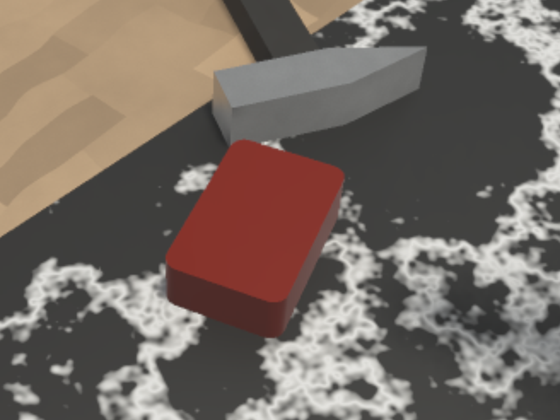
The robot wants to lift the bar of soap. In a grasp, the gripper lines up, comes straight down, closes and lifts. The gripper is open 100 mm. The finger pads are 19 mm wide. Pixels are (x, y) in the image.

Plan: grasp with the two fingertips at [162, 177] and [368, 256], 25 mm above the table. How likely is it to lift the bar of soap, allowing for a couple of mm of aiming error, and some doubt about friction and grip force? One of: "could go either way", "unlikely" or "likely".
could go either way
